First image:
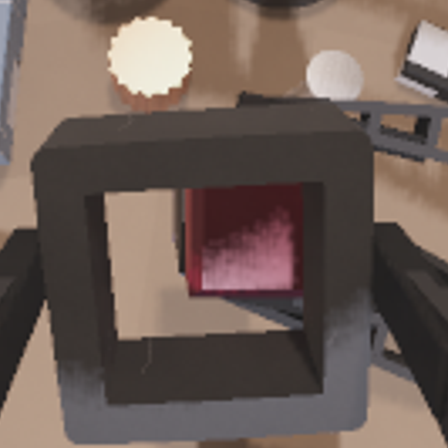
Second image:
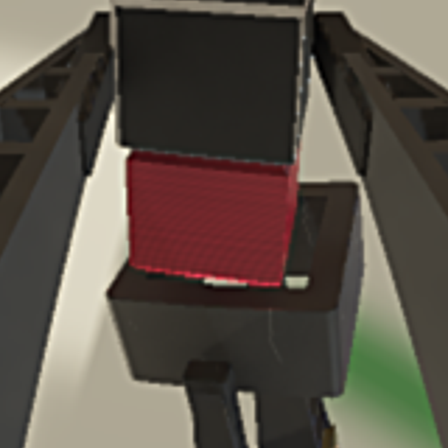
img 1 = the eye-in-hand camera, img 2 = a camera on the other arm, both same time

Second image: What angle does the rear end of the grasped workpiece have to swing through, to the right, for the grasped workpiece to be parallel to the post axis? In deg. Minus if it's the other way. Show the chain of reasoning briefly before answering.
Leading end at [241, 236]
20 mm back along its center line: [254, 315]
If it were straight, that would be at [238, 316]
The difference has a component of 16.2 px to the right
At about 4.96 px/mm, that's 16.2 / 4.96 = 3.3 mm
Its rear end leans asin(3.3 / 20) = 9° that way, so its leading end points to the left
Answer: -9
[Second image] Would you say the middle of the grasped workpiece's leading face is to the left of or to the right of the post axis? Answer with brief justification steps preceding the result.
Leading end at [241, 236], post at [218, 243]
Gap along the axis ≈ 4.7 mm
Pushed straight on, it lands at [242, 215]
Its miss has a component of 23.3 px to the right
Scale that way ≈ 5.62 px/mm
Offset = 23.3 / 5.62 = 4.1 mm
Answer: Right
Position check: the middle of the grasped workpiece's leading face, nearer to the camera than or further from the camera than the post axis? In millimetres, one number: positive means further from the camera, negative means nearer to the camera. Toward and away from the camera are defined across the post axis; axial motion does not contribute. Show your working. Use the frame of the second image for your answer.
Leading end at [241, 236], post at [218, 243]
Gap along the axis ≈ 4.7 mm
Pushed straight on, it lands at [242, 215]
Its miss has a component of 28.6 px further from the camera
Scale that way ≈ 3.04 px/mm
Offset = 28.6 / 3.04 = 9.4 mm
Answer: +9.4
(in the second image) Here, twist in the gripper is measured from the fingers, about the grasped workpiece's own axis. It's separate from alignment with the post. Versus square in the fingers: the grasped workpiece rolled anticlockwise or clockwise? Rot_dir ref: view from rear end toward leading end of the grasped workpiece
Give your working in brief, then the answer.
Across its leading end, its midline runs from [141, 232] to [350, 237]
Square in the fingers, that would run from [140, 235] to [351, 234]
So it's rolled about 2° anticlockwise
Answer: Anticlockwise
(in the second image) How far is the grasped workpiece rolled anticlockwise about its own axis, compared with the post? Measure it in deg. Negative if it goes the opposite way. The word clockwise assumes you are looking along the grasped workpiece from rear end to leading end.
+4
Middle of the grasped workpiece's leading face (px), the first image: [206, 245]
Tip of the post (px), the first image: [269, 224]
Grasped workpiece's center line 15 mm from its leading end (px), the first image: [208, 282]
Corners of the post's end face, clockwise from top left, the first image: [204, 157], [335, 159], [331, 289], [202, 288]
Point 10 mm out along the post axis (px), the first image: [278, 234]
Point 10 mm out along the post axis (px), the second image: [217, 288]
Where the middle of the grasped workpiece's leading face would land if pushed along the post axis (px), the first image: [204, 240]
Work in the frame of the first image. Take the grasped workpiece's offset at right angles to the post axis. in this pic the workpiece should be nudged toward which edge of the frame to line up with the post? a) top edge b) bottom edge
a
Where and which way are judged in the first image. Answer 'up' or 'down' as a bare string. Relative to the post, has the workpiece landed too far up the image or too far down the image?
down
